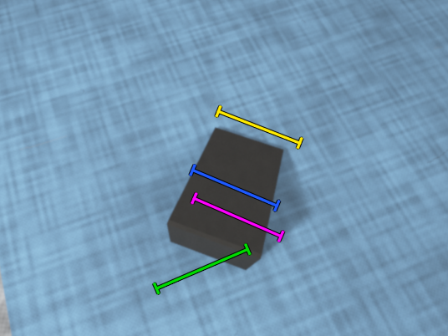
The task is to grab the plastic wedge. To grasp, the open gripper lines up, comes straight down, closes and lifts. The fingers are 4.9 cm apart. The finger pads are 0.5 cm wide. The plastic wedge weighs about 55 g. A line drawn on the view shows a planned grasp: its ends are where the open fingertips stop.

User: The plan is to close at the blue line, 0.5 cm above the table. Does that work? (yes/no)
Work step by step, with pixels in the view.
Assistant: Open fingertips: (192, 170) and (276, 205)
Way in: clear.
The fingers overlap it by 1.6 cm from their tips.
Width at the pads: 4.1 cm
Once gripped, the pads press on it head-on.
Weight: about 55 g
Center of mass: (225, 204), 1.3 cm horizontally from the middle of where it's gripped
The pads can hold that.
Answer: yes
